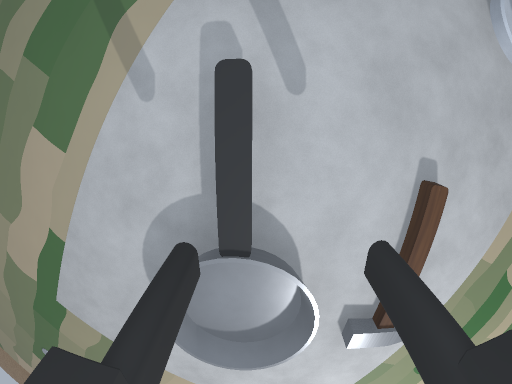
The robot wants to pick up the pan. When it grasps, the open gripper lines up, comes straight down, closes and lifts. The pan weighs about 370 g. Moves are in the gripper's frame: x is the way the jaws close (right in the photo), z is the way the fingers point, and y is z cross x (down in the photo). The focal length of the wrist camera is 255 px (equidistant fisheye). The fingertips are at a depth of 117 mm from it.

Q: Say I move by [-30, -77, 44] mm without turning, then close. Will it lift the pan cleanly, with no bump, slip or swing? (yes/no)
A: no
